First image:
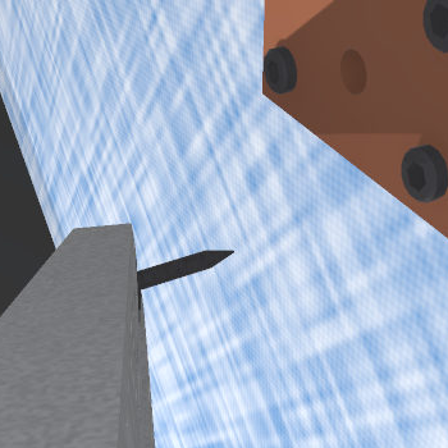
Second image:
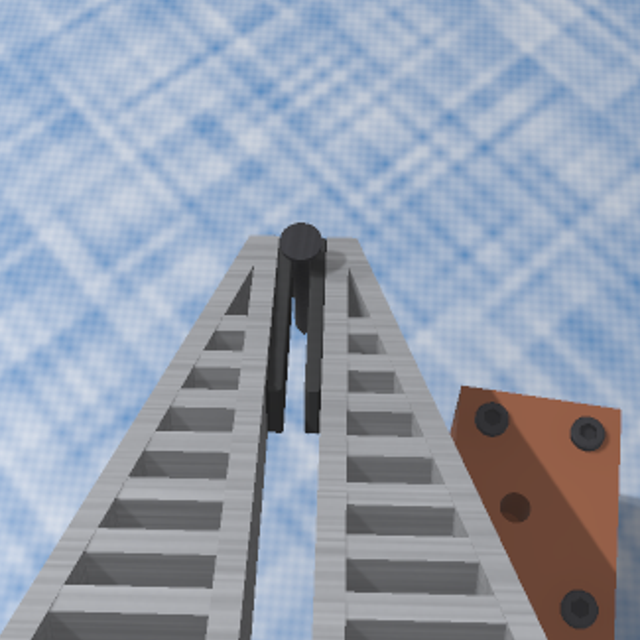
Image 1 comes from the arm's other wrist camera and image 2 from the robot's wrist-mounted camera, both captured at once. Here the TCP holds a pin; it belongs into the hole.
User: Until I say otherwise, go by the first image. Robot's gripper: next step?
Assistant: Move the pin 18 mm up in the image and 41 mm toward the camera. Then push it straight in.
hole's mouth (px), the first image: [353, 72]
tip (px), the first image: [233, 251]
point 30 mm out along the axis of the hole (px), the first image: [91, 138]
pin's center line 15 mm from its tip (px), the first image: [144, 279]
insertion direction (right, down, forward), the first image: [0.91, -0.29, 0.29]
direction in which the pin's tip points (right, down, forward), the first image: [0.91, -0.29, 0.29]
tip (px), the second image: [304, 333]
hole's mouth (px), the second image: [515, 507]
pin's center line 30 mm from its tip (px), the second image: [301, 246]
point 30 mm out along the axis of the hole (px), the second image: [545, 439]
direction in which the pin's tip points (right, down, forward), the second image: [0.00, 0.53, 0.85]
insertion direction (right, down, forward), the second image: [0.00, 0.53, 0.85]
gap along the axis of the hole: 2 mm
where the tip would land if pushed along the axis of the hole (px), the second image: [304, 338]
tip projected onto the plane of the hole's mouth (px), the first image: [244, 247]

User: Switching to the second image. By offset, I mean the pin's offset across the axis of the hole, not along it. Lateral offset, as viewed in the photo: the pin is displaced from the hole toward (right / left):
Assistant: Left

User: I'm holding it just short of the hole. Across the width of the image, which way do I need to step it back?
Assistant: To the right.

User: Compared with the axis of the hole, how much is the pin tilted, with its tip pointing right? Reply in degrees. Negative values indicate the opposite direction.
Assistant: 0.0

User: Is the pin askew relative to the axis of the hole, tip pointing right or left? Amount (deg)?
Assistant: 0.0 degrees
